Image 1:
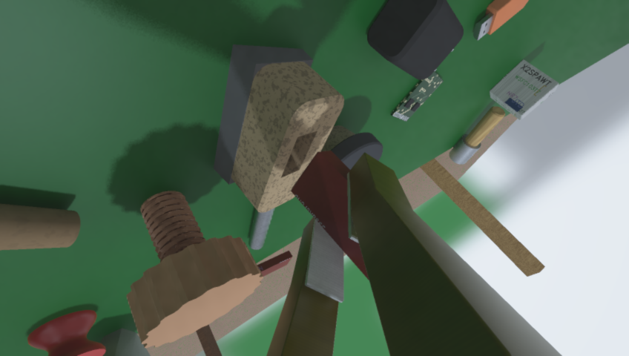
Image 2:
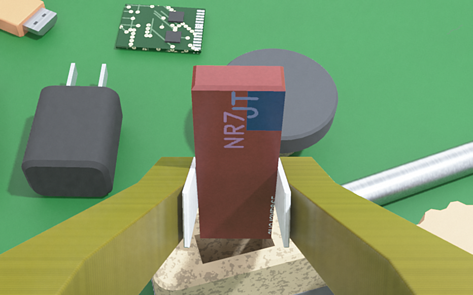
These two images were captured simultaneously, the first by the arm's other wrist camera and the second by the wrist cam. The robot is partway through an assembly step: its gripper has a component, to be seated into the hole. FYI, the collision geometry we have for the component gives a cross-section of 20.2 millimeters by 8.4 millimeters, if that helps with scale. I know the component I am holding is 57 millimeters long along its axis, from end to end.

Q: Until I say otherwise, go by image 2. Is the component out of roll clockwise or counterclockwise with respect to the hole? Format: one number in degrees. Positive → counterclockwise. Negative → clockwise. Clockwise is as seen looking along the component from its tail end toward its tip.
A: -17

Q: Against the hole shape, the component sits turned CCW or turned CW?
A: CW

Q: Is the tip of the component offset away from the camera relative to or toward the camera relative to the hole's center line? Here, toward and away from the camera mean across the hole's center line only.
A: Toward

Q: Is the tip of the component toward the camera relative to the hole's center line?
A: Yes
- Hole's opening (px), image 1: (298, 155)
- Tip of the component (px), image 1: (309, 169)
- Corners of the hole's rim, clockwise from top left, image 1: (297, 137), (317, 130), (299, 170), (280, 178)
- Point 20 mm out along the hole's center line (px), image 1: (332, 191)
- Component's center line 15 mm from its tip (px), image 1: (335, 197)
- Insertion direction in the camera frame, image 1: [-0.65, -0.69, 0.31]
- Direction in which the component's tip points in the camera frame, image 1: [-0.65, -0.69, 0.31]
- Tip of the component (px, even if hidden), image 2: (235, 228)
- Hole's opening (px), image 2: (234, 240)
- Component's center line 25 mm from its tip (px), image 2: (236, 171)
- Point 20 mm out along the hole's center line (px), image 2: (234, 199)
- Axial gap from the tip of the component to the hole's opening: 8 mm
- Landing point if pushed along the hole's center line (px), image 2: (235, 243)
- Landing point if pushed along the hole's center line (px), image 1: (296, 156)

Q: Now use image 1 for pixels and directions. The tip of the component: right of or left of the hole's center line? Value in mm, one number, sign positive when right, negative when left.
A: -1

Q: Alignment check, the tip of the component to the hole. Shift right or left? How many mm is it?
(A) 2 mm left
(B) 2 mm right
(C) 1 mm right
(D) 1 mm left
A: C
